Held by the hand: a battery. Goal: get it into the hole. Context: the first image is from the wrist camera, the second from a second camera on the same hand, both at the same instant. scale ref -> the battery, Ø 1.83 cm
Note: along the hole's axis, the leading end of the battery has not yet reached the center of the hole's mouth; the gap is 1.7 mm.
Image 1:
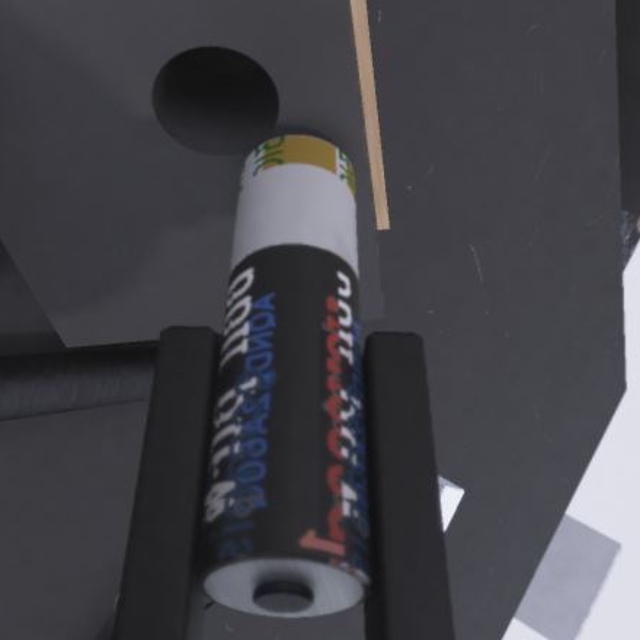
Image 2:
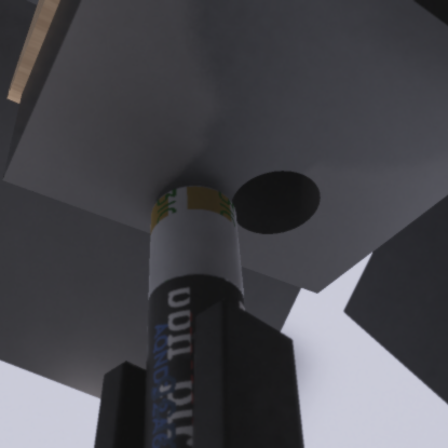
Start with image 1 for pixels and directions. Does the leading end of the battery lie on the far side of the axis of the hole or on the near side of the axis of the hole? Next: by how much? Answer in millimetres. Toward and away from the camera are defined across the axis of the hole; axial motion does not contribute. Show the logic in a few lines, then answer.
Image 1: tip at [297, 179], hole at [215, 104]
Image 2: tip at [193, 216], hole at [275, 204]
Let g be the gap along the axis, d the offset away from image 1's camera, and s the offset to the right in image 1
s ≈ 13.7 mm
In image 1 it looks 9.2 mm out along the axis: 0.56 g + 0.83 d - 0.09 s = 9.2
In image 2 it looks -1.1 mm out along the axis: 0.73 g - 0.6 d + 0.33 s = -1.1
Solving: g = 1.7 mm, d = 11.4 mm
Answer: 11.4 mm to the far side
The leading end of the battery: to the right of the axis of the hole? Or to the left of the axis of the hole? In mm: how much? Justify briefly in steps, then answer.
Tip at [297, 179], hole at [215, 104]
Gap along the axis ≈ 1.7 mm
Pushed straight in, it lands at [297, 172]
Its miss has a component of 87.3 px right
Scale that way ≈ 6.37 px/mm
Offset = 87.3 / 6.37 = 13.7 mm
Answer: 13.7 mm right
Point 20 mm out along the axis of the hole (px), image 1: [201, 188]
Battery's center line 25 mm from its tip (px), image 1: [293, 297]
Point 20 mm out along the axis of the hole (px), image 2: [288, 278]
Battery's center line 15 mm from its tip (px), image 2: [195, 269]
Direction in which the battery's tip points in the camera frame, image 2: [-0.01, -0.80, 0.60]
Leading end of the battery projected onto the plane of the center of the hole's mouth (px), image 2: [193, 210]
